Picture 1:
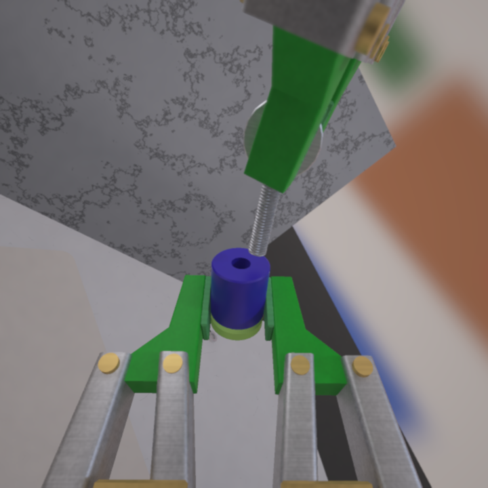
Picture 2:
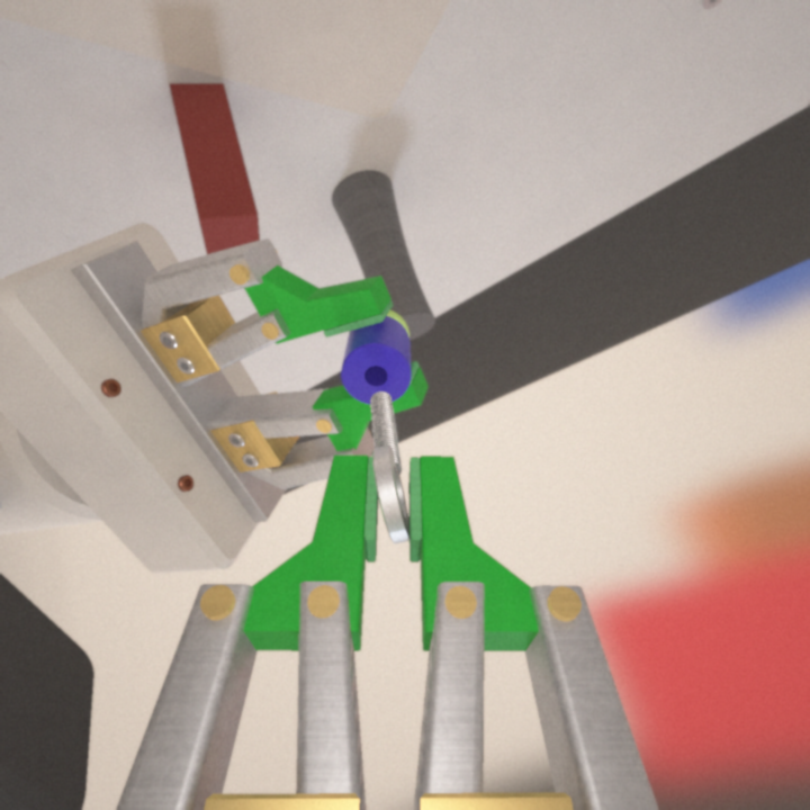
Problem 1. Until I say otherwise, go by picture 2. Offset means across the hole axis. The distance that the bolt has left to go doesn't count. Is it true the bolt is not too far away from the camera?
No
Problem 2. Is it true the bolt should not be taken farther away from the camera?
Yes
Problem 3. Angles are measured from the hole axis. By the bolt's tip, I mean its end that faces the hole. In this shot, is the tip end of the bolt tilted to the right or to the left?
It's tilted to the left.
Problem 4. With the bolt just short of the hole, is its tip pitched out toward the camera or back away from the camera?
Out toward the camera
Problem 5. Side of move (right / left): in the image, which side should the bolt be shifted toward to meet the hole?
Left
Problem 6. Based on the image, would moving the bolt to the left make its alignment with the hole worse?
No
